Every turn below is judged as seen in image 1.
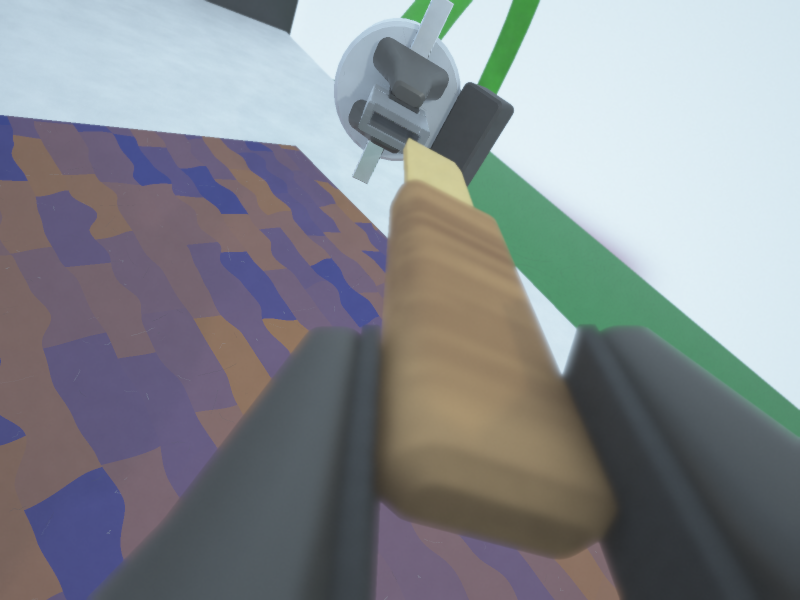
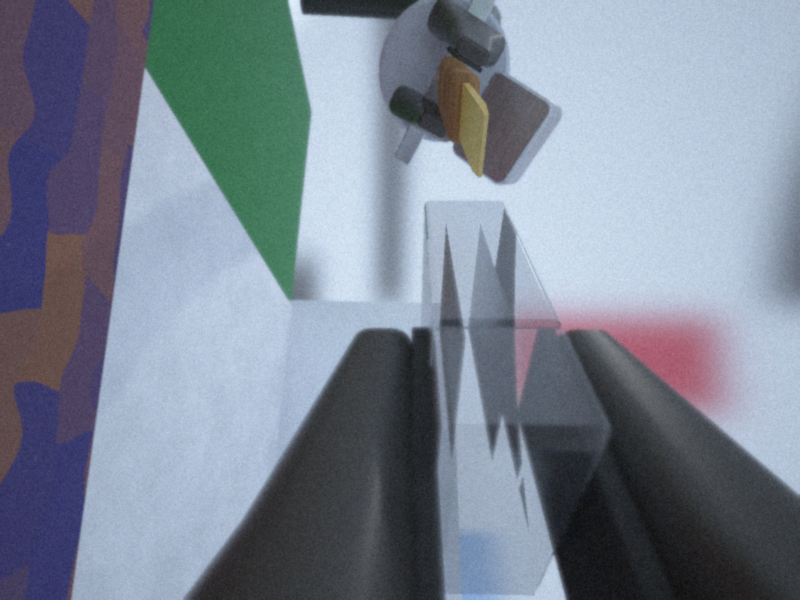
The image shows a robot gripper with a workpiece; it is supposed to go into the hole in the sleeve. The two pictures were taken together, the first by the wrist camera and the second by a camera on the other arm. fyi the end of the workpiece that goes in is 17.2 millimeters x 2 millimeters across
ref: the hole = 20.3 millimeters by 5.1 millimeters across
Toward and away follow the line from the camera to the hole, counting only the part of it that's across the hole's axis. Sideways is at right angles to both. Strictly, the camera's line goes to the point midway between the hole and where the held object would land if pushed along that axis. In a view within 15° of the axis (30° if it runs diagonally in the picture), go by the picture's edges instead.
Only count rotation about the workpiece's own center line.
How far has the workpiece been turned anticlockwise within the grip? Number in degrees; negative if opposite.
-28

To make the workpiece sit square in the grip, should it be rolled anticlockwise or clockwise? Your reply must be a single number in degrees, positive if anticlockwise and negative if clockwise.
28

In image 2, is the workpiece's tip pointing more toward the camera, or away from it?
toward
